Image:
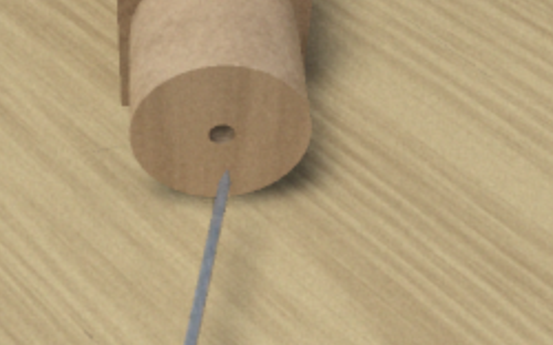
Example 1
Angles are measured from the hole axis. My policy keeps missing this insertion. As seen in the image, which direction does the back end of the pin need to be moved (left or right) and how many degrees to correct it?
Right, 12 degrees
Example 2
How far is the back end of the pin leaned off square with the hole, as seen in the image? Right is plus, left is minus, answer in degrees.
-12°
